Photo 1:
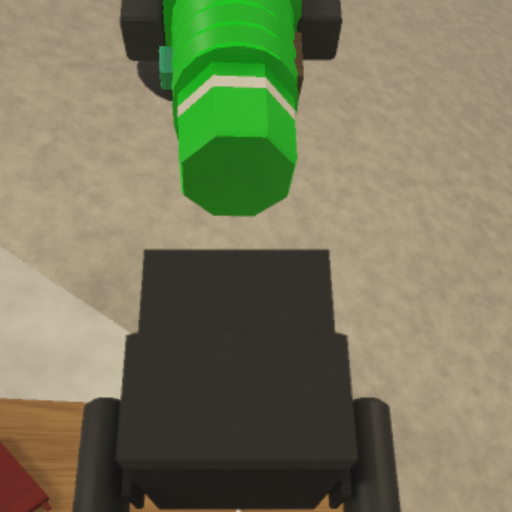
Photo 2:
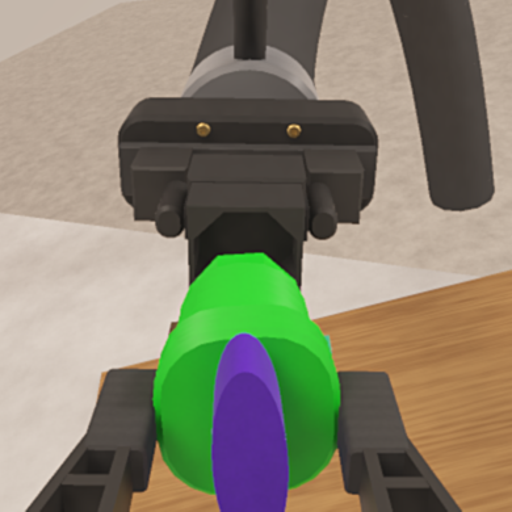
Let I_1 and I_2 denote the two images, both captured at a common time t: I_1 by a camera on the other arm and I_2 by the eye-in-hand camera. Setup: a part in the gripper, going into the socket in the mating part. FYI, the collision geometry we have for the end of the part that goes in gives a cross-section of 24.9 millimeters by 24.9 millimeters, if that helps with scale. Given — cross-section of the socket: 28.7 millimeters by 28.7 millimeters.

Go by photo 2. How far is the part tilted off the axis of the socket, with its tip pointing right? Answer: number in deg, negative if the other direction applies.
-2

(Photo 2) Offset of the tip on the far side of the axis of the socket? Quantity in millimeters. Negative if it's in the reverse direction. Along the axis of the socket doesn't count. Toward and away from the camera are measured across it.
-3.5

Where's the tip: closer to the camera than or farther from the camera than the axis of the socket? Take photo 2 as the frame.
Closer

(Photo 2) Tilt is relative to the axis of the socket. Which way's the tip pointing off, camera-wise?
Away from the camera.

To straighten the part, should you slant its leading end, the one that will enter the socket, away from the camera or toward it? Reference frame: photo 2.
toward
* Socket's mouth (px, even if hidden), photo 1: (236, 303)
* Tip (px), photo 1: (237, 181)
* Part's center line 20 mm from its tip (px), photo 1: (234, 102)
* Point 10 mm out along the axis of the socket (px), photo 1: (236, 263)
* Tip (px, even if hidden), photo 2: (243, 302)
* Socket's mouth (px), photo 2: (245, 259)
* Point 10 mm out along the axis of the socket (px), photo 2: (244, 276)
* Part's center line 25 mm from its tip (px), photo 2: (245, 351)
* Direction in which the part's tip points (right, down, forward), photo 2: [-0.04, -0.24, 0.97]
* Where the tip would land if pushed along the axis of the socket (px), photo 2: (245, 247)
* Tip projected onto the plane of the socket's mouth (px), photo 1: (237, 292)

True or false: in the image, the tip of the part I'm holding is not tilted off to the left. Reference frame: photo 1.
True

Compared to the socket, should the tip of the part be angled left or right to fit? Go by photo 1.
Left.
